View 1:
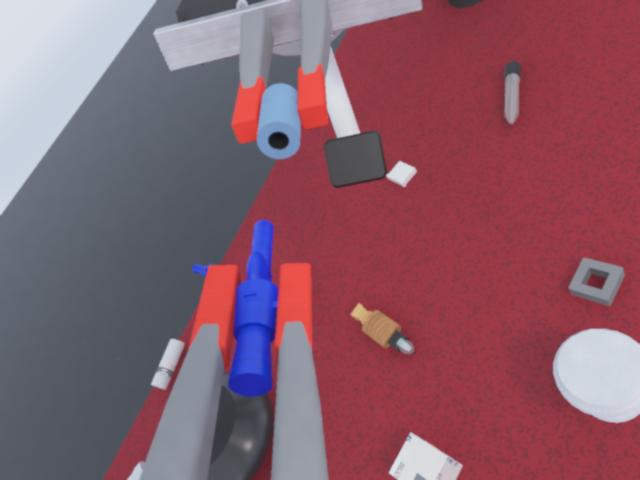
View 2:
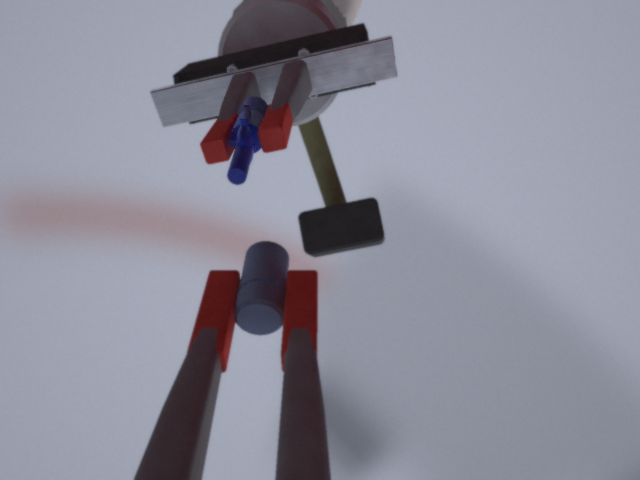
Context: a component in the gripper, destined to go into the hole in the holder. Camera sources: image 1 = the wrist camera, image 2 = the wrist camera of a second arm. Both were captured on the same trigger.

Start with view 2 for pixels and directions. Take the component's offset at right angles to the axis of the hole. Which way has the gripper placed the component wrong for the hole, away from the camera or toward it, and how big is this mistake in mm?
Toward the camera, 14.9 mm.
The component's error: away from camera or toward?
Toward the camera.
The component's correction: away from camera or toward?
Away from the camera.
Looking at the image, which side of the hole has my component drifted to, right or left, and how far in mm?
Left, 12.9 mm
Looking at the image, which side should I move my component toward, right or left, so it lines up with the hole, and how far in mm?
Right, 12.9 mm
